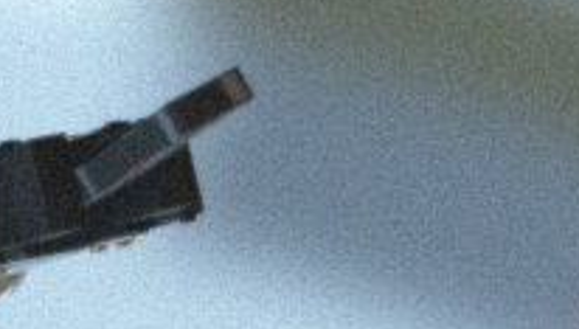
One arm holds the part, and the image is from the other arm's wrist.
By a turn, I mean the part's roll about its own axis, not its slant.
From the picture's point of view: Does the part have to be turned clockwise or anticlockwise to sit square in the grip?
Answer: Clockwise
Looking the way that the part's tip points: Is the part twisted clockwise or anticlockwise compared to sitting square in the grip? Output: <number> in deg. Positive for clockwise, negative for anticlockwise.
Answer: 16
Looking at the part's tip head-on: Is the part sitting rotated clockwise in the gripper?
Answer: No
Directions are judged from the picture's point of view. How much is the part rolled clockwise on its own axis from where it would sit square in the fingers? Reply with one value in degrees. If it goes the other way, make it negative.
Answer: -16
